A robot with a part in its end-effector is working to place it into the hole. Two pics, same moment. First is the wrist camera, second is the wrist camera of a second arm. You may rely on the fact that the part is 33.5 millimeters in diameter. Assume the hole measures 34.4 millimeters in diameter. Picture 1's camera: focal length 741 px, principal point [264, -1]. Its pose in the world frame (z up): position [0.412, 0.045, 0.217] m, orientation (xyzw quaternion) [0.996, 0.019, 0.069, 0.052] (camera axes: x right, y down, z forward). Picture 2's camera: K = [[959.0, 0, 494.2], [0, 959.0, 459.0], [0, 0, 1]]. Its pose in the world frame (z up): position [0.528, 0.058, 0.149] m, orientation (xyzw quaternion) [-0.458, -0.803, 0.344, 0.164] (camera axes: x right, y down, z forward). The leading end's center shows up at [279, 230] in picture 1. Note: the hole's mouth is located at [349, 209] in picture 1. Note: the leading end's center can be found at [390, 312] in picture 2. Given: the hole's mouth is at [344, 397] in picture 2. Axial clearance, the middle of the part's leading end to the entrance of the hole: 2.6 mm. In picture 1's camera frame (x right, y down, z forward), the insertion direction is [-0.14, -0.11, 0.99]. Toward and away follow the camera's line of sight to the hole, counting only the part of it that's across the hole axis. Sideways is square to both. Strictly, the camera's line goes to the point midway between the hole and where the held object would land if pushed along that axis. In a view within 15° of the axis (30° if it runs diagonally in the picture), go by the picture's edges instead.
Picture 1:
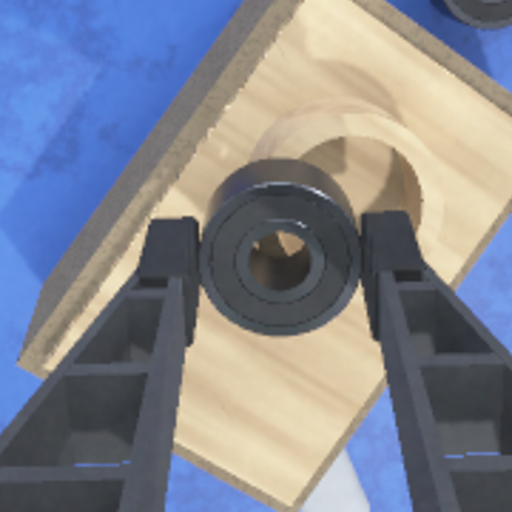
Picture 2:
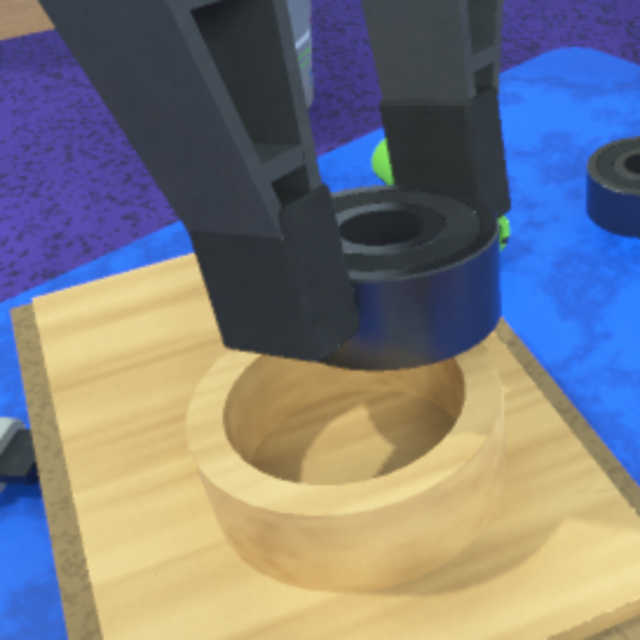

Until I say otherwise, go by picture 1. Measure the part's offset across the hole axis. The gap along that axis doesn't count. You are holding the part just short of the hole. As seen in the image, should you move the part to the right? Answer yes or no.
Yes

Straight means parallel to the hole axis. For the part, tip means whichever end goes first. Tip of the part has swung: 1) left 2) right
2

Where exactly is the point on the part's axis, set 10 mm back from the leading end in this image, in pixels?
[279, 252]

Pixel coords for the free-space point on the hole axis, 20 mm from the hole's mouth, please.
[375, 248]

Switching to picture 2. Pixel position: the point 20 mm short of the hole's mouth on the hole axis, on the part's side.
[319, 278]

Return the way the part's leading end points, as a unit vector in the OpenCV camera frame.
[0.03, 0.80, 0.60]

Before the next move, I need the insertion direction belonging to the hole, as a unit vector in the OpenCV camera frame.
[0.05, 0.70, 0.71]

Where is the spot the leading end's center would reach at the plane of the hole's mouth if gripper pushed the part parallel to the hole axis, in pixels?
[393, 326]

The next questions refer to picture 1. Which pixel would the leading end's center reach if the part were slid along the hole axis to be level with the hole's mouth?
[277, 225]
